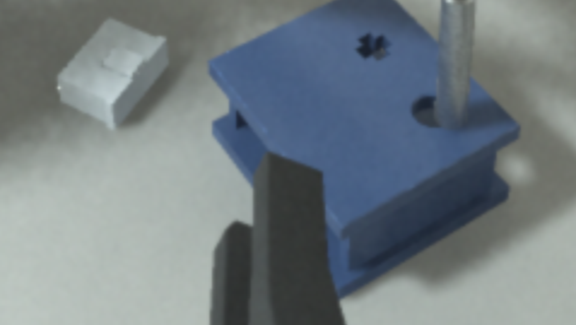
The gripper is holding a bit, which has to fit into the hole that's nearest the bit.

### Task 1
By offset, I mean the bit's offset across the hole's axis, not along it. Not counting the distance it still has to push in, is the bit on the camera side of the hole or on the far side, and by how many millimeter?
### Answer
On the camera side, 1.8 mm.

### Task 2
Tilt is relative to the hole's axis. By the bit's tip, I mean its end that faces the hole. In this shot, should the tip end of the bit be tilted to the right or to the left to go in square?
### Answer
It should be tilted to the left.

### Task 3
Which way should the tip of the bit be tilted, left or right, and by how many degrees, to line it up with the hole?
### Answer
Left, 2 degrees

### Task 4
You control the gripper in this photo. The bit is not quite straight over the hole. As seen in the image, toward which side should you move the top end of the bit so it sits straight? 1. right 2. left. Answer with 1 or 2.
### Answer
1

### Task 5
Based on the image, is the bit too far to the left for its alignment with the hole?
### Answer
No
